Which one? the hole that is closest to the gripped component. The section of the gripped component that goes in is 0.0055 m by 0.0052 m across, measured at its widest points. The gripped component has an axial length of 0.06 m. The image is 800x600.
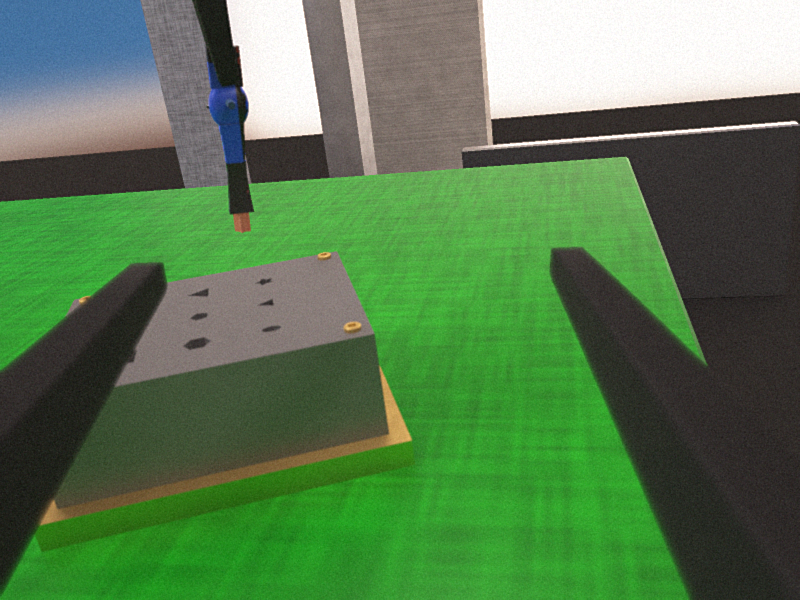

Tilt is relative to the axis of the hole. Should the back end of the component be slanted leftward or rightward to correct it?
It should be slanted leftward.
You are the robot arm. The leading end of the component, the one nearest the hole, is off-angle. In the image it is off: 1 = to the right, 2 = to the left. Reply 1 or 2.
2
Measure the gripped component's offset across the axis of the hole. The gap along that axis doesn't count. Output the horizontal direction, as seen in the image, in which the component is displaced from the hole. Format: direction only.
left
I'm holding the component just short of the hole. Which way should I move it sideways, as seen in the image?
Right.
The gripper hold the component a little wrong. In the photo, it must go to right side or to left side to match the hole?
Right side
